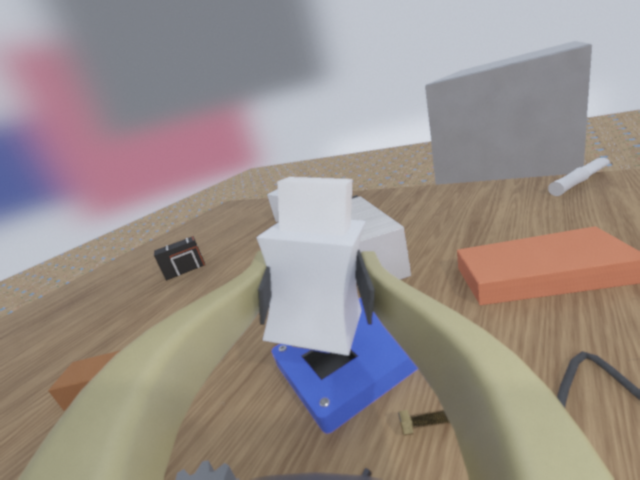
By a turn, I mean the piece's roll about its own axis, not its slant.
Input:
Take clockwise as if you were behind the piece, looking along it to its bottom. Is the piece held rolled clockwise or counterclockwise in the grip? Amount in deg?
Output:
Clockwise, 16°
